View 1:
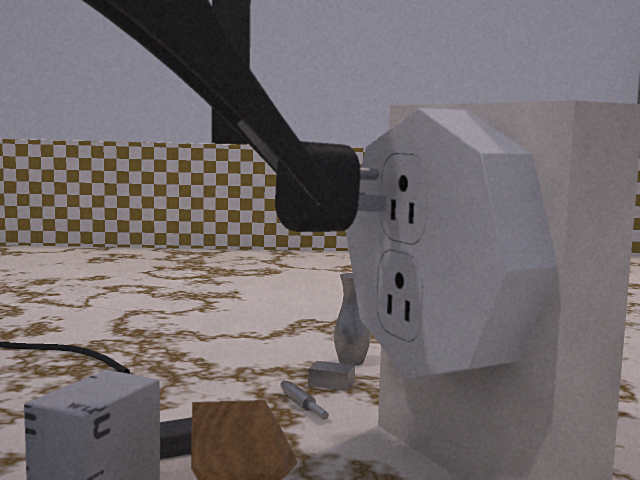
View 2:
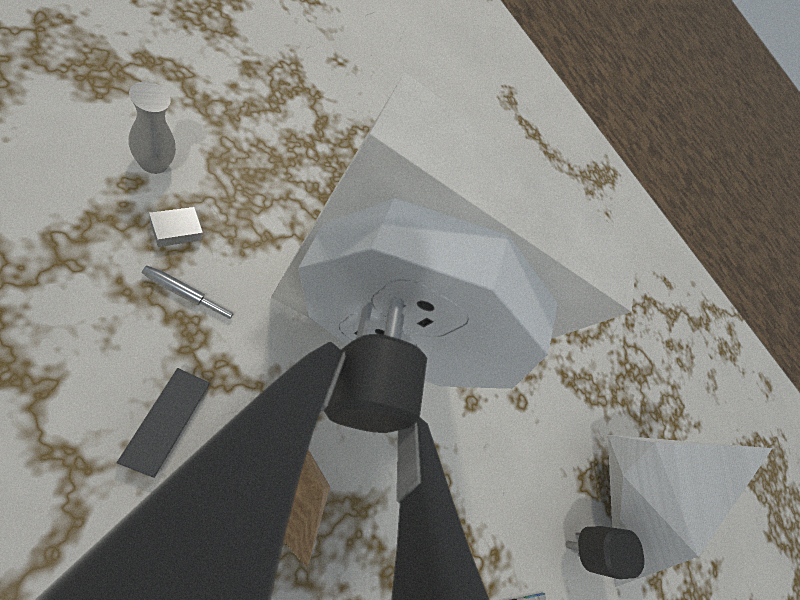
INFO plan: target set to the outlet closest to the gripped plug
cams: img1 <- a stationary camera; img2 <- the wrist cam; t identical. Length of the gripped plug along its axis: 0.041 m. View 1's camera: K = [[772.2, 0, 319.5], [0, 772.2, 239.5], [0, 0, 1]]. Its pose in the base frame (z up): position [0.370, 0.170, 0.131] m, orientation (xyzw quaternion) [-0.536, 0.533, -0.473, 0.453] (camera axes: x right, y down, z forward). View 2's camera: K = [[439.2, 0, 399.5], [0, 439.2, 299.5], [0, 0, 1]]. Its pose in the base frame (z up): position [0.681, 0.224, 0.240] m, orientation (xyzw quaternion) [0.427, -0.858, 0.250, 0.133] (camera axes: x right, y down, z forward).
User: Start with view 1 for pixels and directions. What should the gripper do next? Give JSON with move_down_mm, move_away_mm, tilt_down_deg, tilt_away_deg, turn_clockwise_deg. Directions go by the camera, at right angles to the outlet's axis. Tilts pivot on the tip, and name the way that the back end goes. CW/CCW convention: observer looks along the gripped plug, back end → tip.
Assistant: {"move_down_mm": 4.0, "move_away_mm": -11.3, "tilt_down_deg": 2, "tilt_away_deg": 10, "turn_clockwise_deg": 0}
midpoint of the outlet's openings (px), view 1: (402, 198)
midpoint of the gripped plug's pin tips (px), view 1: (375, 189)
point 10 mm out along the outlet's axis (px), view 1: (381, 199)
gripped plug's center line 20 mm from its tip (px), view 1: (336, 187)
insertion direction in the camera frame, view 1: [0.88, -0.04, 0.46]
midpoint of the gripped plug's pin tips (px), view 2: (389, 305)
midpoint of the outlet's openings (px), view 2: (417, 310)
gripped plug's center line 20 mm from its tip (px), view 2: (380, 358)
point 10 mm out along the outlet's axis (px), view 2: (409, 333)
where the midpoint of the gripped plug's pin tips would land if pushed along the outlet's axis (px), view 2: (395, 293)
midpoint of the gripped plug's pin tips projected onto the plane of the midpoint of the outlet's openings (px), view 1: (386, 188)
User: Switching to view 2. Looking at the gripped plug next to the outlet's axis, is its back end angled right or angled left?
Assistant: right
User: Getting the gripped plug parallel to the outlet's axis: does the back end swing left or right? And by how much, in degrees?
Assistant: 11 deg left
